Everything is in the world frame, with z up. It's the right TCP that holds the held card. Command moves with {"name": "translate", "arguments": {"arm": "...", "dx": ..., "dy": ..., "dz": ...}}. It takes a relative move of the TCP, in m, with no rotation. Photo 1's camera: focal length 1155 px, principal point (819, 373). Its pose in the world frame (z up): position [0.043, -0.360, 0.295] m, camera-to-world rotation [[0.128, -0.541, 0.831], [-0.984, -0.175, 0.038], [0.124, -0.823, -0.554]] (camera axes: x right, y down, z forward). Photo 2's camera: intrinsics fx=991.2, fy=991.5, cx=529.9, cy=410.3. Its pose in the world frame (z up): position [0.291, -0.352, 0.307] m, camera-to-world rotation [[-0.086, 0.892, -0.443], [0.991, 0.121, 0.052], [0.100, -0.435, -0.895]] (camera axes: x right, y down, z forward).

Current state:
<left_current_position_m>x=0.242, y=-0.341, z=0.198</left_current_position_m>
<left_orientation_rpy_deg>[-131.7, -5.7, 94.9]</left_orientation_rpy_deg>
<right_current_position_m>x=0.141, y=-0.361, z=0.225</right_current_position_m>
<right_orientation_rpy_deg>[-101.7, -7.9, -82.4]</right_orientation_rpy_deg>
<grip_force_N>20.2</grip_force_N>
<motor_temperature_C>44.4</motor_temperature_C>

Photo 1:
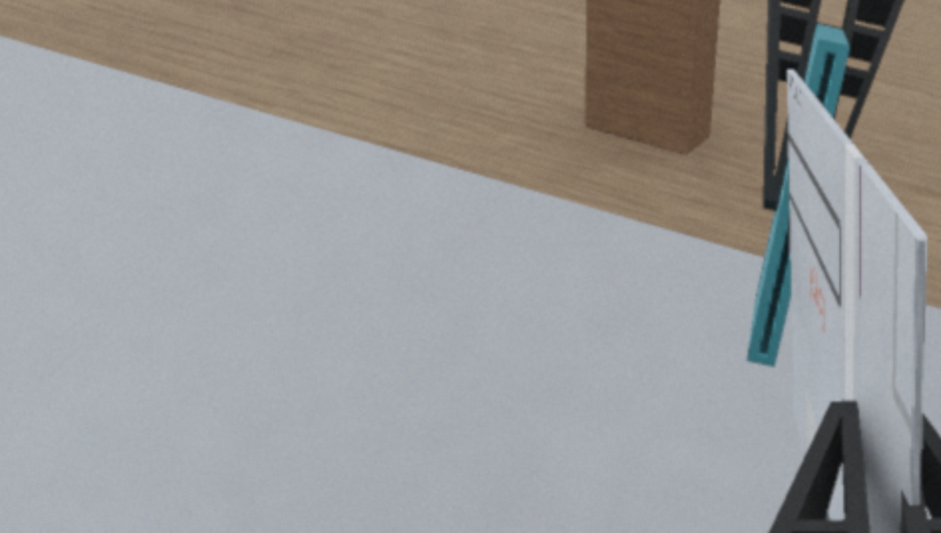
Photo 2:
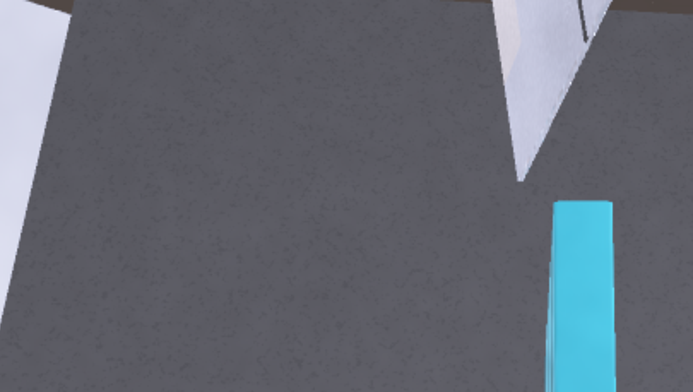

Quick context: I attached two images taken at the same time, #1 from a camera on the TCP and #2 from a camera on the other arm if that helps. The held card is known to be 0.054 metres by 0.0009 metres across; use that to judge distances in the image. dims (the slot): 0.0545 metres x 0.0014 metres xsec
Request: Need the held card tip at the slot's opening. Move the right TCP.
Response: {"name": "translate", "arguments": {"arm": "right", "dx": 0.028, "dy": 0.003, "dz": -0.007}}
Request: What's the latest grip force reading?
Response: 20.2 N
